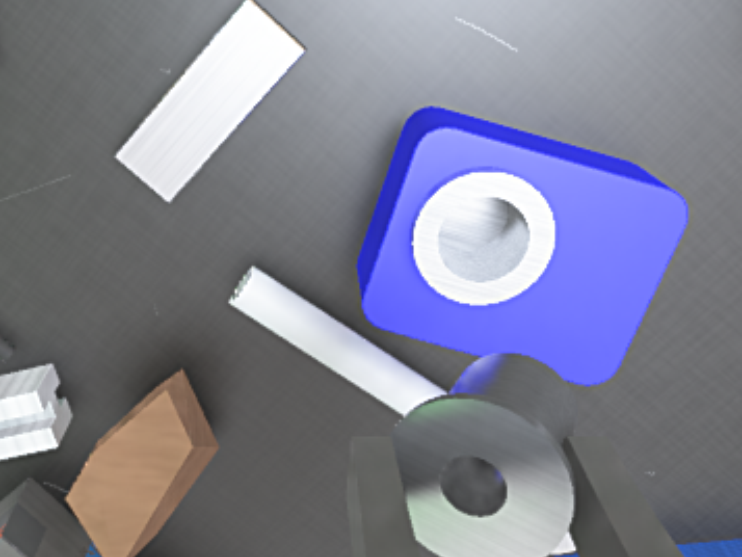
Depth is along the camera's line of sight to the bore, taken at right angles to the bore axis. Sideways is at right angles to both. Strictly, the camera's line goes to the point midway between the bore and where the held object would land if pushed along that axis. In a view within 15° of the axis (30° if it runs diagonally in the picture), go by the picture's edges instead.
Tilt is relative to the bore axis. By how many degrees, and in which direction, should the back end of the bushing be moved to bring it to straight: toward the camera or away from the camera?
13°, away from the camera
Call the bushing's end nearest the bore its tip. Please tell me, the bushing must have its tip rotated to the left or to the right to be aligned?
To the left.
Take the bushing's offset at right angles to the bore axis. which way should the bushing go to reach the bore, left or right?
right
